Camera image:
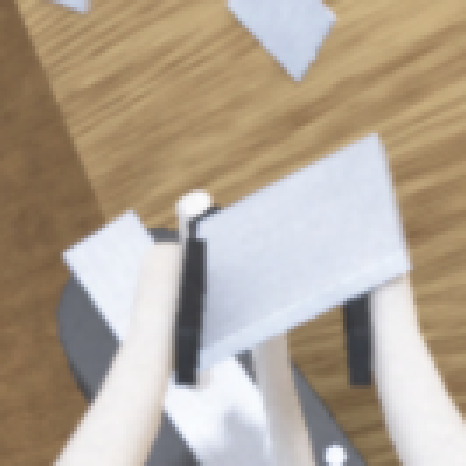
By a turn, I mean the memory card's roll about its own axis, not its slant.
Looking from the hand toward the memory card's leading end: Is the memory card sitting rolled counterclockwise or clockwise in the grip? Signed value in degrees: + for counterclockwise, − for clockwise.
28
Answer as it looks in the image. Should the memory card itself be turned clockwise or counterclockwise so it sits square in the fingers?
clockwise
